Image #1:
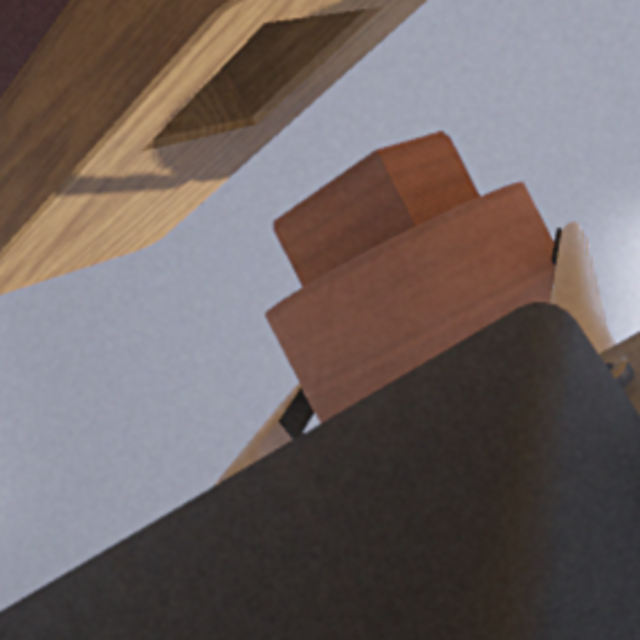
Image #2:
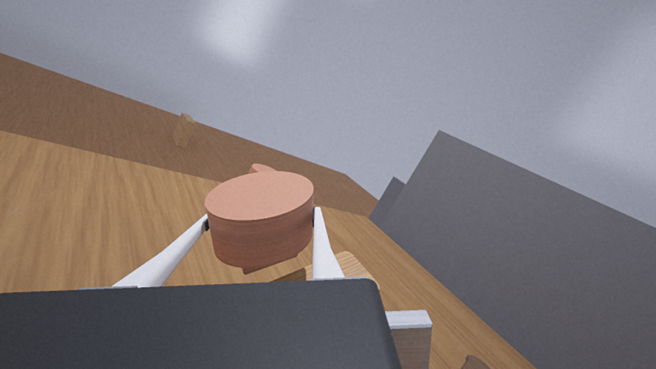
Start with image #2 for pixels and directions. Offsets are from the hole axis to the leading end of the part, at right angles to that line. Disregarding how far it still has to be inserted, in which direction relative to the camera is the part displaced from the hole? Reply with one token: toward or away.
away
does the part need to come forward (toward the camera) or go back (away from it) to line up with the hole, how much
forward, 29.7 mm
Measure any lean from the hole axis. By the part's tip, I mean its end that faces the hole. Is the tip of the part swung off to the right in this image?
No.
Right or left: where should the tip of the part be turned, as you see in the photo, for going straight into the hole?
right
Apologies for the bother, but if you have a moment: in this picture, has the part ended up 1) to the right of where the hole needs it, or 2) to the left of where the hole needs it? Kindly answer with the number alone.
1
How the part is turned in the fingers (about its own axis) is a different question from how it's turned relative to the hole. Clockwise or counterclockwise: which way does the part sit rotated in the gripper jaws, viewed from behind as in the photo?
Counterclockwise
